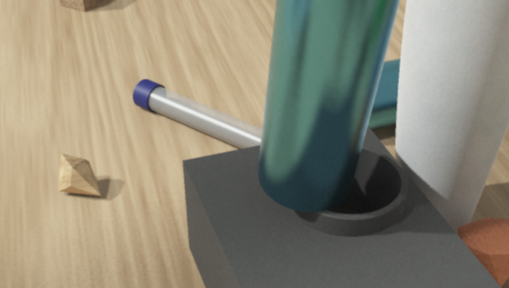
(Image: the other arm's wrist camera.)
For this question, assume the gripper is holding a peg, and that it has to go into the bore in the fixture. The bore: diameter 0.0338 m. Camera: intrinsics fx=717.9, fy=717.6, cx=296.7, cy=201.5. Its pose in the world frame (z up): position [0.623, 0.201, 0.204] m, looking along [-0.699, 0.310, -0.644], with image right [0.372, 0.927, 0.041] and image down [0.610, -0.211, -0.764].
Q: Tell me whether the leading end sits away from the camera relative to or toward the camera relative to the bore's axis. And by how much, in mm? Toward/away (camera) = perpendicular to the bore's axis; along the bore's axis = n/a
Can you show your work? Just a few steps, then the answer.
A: Leading end at (305, 175), bore at (346, 178)
Gap along the axis ≈ 2.7 mm
Pushed straight in, it lands at (305, 182)
Its miss has a component of 7.5 px toward the camera
Scale that way ≈ 2.02 px/mm
Offset = 7.5 / 2.02 = 3.7 mm
Answer: Toward, 3.7 mm

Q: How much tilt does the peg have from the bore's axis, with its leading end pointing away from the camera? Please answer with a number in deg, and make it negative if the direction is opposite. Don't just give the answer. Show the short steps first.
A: Leading end at (305, 175)
50 mm back along its center line: (330, 40)
If it were straight, that would be at (314, 22)
The difference has a component of 14.1 px toward the camera
At about 1.82 px/mm, that's 14.1 / 1.82 = 7.7 mm
Its back end leans asin(7.7 / 50) = 9° that way, so its leading end points away from the camera
Answer: +9

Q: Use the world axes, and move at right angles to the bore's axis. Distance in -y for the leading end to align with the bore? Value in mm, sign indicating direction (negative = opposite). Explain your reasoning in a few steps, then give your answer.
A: Move right ≈ 12.6 mm, along [0.45, 0.89, 0.00]
Move away from the camera ≈ 3.7 mm, along [-0.89, 0.45, 0.00]
y: 12.6 × 0.89 + 3.7 × 0.45 = 12.9 mm
Answer: -12.9

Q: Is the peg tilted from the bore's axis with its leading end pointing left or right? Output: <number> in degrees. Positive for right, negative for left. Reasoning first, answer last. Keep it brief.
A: Leading end at (305, 175)
50 mm back along its center line: (330, 40)
If it were straight, that would be at (314, 22)
The difference has a component of 17.1 px right
At about 3.95 px/mm, that's 17.1 / 3.95 = 4.3 mm
Its back end leans asin(4.3 / 50) = 5° that way, so its leading end points left
Answer: -5

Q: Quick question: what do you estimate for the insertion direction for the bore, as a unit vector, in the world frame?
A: [0.00, 0.00, -1.00]

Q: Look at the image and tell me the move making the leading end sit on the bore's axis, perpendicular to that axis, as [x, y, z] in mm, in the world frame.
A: [2.4, 13.0, 0.0]
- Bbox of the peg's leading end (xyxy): [257, 141, 352, 211]
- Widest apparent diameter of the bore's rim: 110 px
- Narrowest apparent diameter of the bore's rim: 67 px
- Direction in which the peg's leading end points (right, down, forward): [-0.11, 0.65, 0.76]
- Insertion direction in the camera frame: [-0.04, 0.76, 0.64]
